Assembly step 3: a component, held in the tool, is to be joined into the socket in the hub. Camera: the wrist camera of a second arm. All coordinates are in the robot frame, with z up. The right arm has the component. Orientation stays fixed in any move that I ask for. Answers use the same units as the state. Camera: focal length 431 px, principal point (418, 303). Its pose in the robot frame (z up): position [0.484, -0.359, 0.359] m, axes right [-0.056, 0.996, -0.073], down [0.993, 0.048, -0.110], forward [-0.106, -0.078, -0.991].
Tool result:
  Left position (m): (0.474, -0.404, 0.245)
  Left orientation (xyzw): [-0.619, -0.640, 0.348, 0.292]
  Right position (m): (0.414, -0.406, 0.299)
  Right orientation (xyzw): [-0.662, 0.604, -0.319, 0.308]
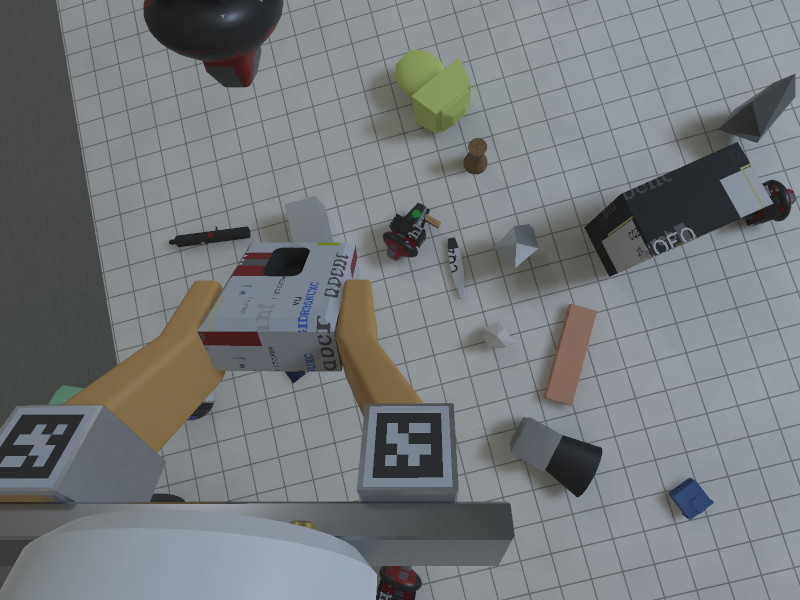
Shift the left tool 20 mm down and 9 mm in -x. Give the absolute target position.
(0.465, -0.404, 0.225)

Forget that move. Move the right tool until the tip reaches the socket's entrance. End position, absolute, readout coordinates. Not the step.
(0.447, -0.405, 0.269)
